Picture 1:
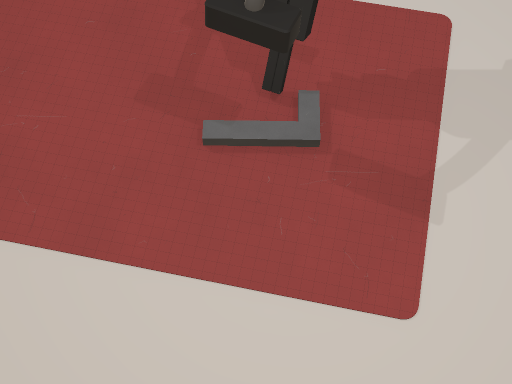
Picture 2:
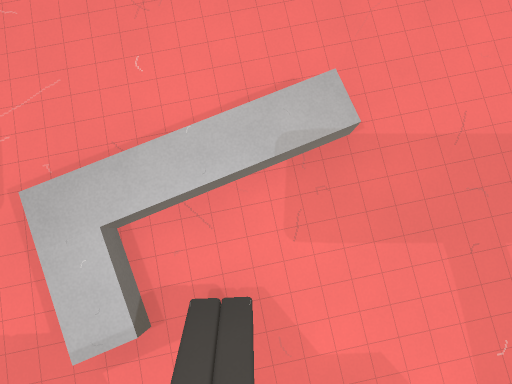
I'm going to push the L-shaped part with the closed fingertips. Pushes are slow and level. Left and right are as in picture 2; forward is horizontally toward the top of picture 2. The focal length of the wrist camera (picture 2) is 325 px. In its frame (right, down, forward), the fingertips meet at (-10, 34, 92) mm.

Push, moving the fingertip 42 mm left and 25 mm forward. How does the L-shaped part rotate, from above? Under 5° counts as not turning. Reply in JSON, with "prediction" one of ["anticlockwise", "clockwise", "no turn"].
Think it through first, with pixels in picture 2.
The push goes from (222, 310) to (80, 222).
In picture 2, it goes mostly left.
The center of mass is at (173, 191).
The push's line passes below the center of mass.
Pushing left, below the center of mass, turns it clockwise.
Answer: {"prediction": "clockwise"}
